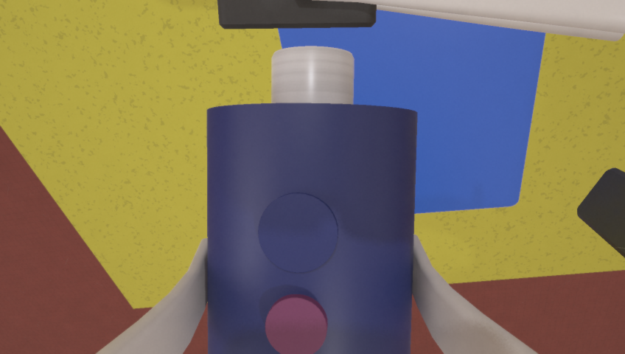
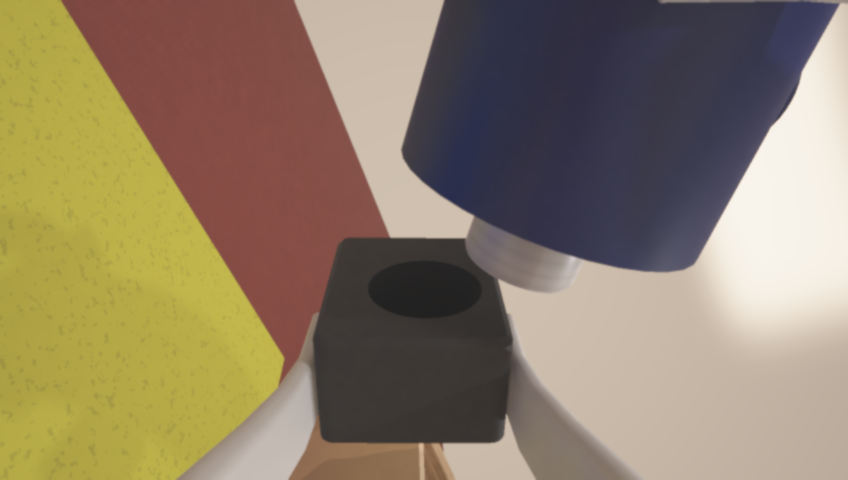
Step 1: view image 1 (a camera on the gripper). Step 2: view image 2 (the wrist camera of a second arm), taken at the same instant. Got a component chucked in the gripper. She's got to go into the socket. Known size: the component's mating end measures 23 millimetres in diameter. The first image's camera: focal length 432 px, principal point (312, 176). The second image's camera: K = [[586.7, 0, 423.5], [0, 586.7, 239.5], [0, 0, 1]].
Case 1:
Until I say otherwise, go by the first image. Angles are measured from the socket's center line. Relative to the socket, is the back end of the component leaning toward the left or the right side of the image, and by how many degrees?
Toward the left side, 2 degrees
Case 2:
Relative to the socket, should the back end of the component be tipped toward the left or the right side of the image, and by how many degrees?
Toward the right side, 2 degrees
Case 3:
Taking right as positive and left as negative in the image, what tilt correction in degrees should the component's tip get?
-2°
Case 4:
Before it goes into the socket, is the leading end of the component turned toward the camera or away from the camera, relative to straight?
away
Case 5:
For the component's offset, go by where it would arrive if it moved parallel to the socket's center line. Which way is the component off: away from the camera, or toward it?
toward
